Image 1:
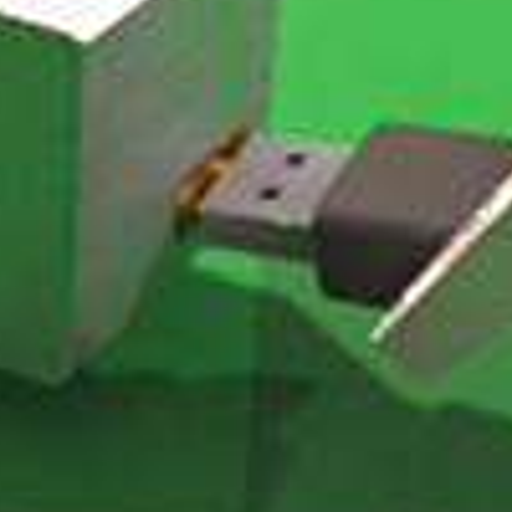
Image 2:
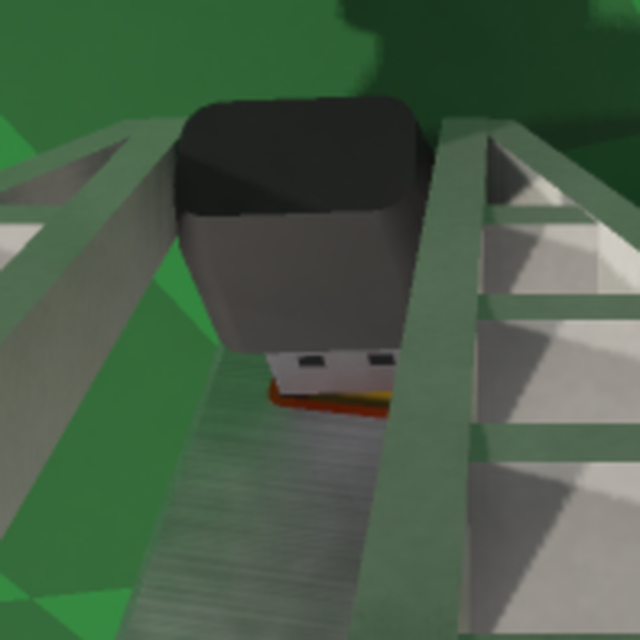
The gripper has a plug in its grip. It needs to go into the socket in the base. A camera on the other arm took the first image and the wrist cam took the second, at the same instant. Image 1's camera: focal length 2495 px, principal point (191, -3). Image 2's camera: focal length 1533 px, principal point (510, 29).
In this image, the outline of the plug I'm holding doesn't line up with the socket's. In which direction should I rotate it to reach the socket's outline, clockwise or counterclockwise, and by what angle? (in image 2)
Clockwise, 8.8°.
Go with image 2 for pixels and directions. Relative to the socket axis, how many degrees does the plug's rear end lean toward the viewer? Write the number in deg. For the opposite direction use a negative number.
8.1
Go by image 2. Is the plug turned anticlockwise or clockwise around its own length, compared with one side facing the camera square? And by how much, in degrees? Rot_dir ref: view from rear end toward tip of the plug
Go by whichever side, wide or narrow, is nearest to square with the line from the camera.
17.8 degrees clockwise
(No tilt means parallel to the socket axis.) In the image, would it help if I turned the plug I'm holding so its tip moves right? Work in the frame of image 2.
No
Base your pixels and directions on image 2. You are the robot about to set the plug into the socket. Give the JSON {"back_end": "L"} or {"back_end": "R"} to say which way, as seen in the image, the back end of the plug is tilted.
{"back_end": "L"}
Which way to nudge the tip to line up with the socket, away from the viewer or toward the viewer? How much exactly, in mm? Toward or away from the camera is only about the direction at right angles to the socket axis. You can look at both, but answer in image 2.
0.0 mm
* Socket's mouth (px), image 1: (211, 183)
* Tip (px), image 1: (228, 188)
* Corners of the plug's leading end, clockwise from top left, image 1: (253, 131), (260, 172), (202, 247), (194, 205)
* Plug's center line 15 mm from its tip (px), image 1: (383, 213)
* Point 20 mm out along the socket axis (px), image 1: (416, 247)
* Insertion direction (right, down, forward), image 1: [-0.88, -0.25, 0.40]
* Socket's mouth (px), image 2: (360, 380)
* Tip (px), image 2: (358, 367)
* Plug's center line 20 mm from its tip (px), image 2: (319, 236)
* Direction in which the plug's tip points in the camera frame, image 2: [0.05, 0.62, 0.78]
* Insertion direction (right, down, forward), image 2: [0.03, 0.74, 0.68]
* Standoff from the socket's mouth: 1.7 mm
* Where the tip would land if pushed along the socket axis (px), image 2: (360, 379)
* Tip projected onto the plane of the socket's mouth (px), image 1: (211, 183)
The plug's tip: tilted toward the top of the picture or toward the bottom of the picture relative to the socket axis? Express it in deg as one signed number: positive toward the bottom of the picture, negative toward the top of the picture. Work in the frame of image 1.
7.6
